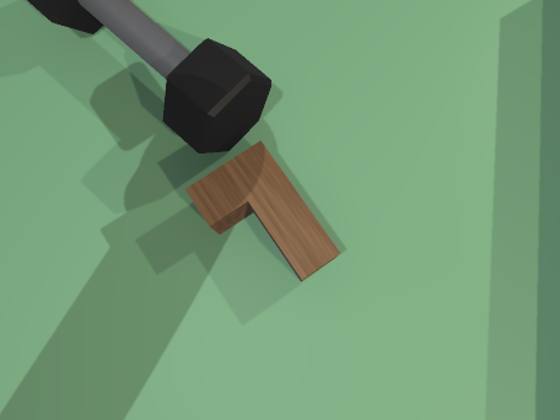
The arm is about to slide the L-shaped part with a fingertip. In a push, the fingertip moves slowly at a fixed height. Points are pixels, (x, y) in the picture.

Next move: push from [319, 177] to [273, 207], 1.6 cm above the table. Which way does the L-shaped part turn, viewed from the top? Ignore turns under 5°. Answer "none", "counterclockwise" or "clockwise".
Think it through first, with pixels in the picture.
In the picture, it goes mostly left.
The center of mass is at [266, 210].
The push's line passes through the center of mass.
Pushing left, through the center of mass, slides it with almost no turn.
Answer: none
